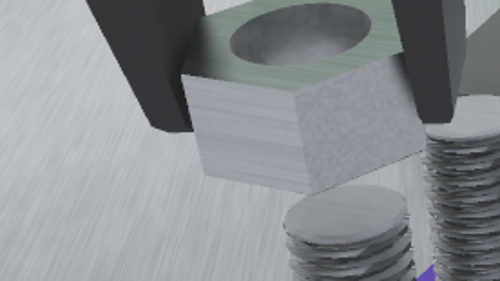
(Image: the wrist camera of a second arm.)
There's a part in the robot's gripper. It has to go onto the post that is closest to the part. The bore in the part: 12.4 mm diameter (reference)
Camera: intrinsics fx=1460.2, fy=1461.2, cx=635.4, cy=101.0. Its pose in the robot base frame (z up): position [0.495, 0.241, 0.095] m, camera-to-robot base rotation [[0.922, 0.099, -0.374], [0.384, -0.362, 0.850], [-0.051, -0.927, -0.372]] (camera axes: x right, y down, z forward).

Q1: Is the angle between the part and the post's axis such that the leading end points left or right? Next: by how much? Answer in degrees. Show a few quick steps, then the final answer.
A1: Leading end at (319, 133)
10 mm back along its center line: (301, 35)
If it were straight, that would be at (304, 29)
The difference has a component of 4.2 px left
At about 11.62 px/mm, that's 4.2 / 11.62 = 0.4 mm
Its upper end leans asin(0.4 / 10) = 2° that way, so its leading end points right
Final answer: Right, 2°
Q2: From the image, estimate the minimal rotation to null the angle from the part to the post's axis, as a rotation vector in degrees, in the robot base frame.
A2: [-7, -2, 0]
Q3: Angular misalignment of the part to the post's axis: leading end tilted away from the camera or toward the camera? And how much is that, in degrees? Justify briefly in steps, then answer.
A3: Leading end at (319, 133)
10 mm back along its center line: (301, 35)
If it were straight, that would be at (304, 29)
The difference has a component of 4.0 px toward the camera
At about 3.51 px/mm, that's 4.0 / 3.51 = 1.1 mm
Its upper end leans asin(1.1 / 10) = 6° that way, so its leading end points away from the camera
Final answer: Away, 6°
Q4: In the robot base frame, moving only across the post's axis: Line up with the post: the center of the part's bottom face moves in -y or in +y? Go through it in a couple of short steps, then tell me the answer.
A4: Move right ≈ 1.4 mm, along [0.80, 0.60, 0.00]
Move away from the camera ≈ 1.1 mm, along [-0.60, 0.80, 0.00]
y: 1.4 × 0.6 + 1.1 × 0.8 = 1.7 mm
Final answer: +y
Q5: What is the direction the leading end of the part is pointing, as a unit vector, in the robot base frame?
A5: [-0.04, 0.11, -0.99]
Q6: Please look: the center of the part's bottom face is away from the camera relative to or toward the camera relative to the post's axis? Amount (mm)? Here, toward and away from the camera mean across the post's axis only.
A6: Toward, 1.1 mm
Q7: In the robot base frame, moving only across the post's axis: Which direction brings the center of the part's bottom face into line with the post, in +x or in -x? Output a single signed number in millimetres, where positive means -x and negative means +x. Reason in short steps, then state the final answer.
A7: Move right ≈ 1.4 mm, along [0.80, 0.60, 0.00]
Move away from the camera ≈ 1.1 mm, along [-0.60, 0.80, 0.00]
x: 1.4 × 0.8 + 1.1 × -0.6 = 0.5 mm
Final answer: -0.5
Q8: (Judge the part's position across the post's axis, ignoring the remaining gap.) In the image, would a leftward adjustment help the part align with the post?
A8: No
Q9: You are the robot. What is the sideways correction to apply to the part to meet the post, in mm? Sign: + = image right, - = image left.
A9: +1.4 mm
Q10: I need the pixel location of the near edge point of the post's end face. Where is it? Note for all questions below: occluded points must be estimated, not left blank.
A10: (349, 235)
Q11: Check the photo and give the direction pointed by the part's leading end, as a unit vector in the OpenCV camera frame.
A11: [0.06, 0.87, 0.48]
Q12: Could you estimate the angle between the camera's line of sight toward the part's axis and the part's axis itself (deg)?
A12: 62°
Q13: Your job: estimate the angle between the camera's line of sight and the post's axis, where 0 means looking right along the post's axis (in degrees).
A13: 65°
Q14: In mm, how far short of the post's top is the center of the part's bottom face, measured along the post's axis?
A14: 8.4 mm
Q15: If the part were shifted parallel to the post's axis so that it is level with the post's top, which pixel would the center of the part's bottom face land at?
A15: (331, 216)
